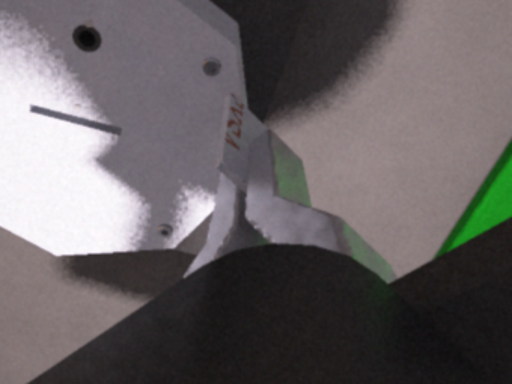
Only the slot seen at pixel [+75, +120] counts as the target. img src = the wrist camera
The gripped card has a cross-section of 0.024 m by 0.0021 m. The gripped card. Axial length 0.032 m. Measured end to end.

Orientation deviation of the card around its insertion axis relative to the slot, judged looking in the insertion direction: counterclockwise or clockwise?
clockwise
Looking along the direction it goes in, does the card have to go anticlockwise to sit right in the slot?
Yes
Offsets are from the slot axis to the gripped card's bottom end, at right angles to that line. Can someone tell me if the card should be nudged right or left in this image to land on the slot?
It should be nudged left.
